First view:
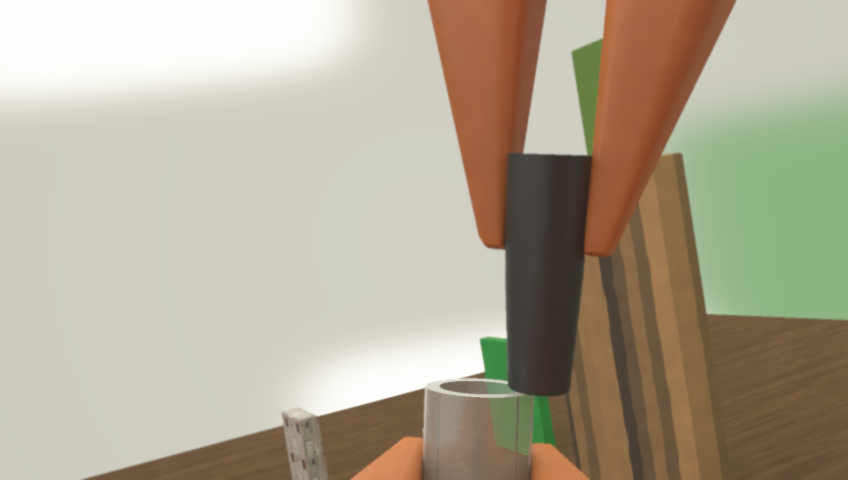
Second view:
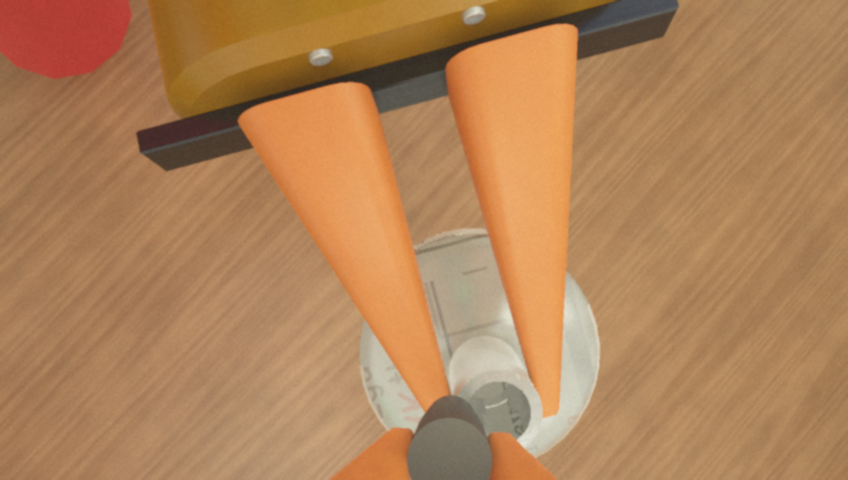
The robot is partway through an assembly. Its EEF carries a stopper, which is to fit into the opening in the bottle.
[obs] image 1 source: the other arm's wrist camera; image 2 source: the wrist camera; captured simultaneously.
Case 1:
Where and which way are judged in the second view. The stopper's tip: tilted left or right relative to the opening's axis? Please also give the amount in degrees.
right, 1°

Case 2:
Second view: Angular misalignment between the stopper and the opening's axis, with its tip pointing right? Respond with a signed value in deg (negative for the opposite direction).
1

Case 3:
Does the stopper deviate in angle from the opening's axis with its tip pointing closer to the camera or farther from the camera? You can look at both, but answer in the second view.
farther
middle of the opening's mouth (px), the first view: [479, 387]
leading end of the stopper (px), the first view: [538, 387]
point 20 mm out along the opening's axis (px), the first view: [482, 265]
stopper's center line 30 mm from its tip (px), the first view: [547, 202]
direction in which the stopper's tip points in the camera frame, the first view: [-0.03, 0.99, 0.11]
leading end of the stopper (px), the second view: [451, 420]
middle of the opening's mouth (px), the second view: [498, 413]
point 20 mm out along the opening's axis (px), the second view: [508, 444]
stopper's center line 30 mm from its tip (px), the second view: [449, 450]
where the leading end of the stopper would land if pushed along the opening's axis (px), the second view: [450, 419]
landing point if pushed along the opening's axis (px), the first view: [538, 391]
